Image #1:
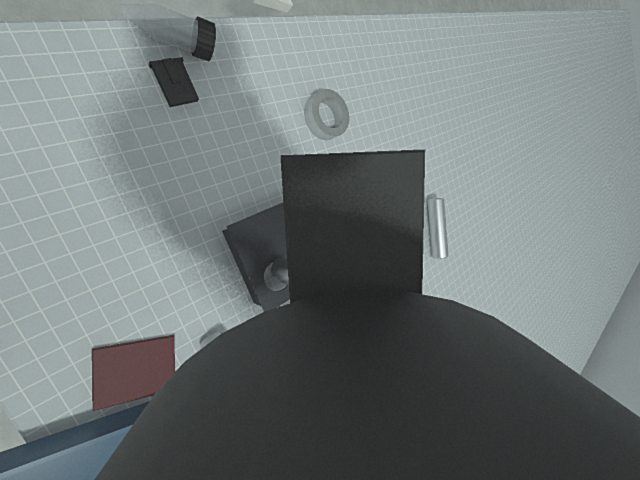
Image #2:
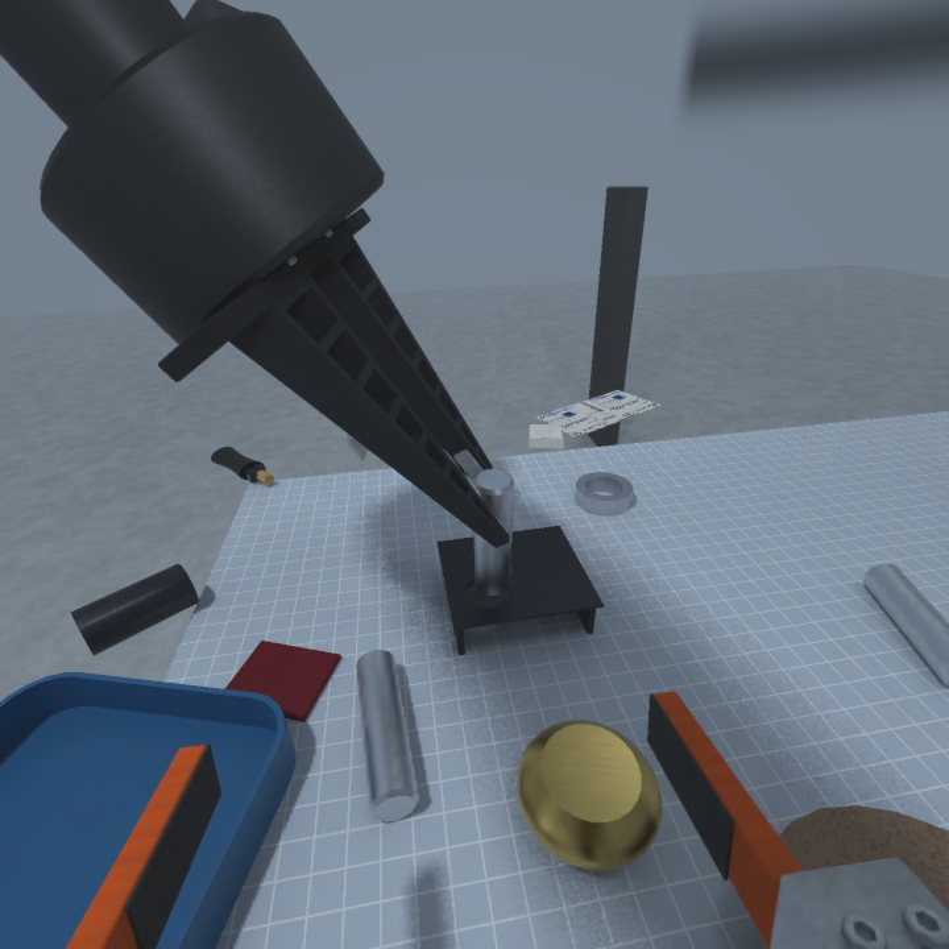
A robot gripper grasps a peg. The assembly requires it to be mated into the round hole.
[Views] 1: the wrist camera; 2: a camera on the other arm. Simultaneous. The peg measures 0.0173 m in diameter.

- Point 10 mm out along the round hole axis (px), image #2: (485, 576)
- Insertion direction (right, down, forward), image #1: [-0.56, 0.00, 0.83]
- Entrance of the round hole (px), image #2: (486, 592)
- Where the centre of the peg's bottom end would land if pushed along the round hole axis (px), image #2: (492, 585)
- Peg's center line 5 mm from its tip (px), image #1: (284, 269)
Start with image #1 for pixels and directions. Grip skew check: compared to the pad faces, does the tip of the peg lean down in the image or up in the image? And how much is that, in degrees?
0 deg
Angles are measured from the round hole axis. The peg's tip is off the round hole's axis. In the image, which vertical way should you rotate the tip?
Down
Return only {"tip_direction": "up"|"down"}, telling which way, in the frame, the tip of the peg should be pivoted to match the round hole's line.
{"tip_direction": "down"}
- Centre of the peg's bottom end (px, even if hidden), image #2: (492, 583)
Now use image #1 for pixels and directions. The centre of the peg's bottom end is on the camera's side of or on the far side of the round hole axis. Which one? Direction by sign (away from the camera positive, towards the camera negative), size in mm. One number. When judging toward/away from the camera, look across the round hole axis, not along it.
0.6
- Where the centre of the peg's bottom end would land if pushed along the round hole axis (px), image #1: (280, 268)
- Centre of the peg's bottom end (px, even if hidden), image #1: (281, 268)
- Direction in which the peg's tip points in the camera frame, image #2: [0.01, 0.79, 0.61]
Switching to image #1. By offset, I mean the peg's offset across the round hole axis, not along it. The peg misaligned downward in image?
No
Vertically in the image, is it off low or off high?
High
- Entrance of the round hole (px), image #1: (278, 276)
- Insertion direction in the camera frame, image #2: [0.03, 0.87, 0.49]
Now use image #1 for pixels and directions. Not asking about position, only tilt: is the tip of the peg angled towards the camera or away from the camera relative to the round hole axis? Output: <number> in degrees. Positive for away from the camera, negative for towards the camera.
-4
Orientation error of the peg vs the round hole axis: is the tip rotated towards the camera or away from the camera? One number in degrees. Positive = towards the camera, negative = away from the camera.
4
